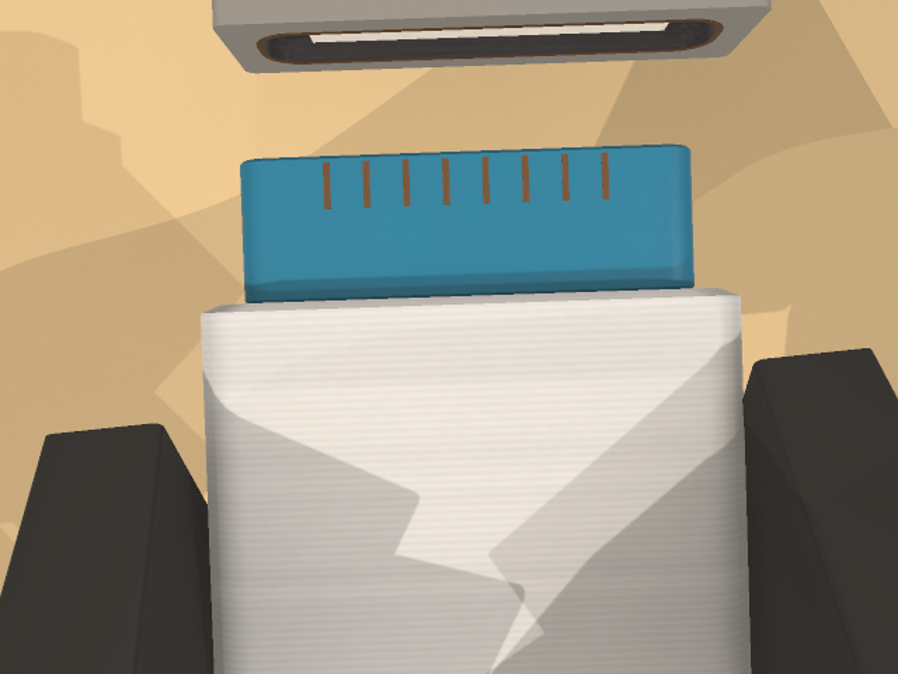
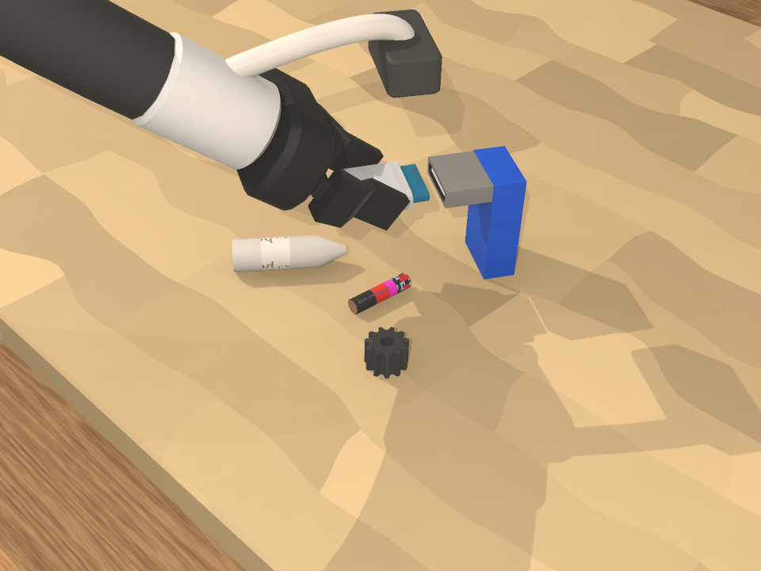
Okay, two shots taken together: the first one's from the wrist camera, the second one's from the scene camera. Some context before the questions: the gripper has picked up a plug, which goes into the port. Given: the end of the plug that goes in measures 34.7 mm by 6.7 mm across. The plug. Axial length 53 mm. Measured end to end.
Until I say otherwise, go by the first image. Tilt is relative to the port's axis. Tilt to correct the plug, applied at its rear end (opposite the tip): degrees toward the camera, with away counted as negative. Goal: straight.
2°
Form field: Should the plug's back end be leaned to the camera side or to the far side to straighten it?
The back end should be leaned 2° to the camera side.
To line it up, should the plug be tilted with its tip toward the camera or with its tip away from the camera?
Tilt it 2° with its tip away from the camera.
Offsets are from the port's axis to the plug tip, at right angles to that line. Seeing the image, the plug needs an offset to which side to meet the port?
The right
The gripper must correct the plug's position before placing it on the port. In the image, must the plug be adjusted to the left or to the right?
To the right
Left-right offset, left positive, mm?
2.2 mm
